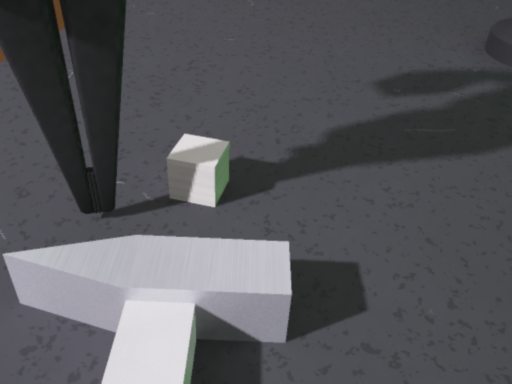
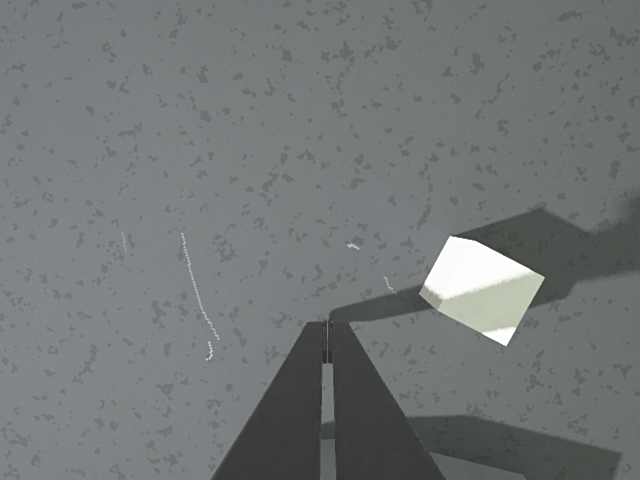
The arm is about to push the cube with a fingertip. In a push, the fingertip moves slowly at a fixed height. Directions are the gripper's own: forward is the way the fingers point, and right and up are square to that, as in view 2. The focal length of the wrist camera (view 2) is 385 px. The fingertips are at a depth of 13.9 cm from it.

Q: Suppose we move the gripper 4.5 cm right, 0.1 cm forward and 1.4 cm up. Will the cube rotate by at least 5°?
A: No.

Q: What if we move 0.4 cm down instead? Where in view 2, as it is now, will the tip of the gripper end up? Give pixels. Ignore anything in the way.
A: [327, 338]

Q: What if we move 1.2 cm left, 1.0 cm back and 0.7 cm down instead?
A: [292, 356]
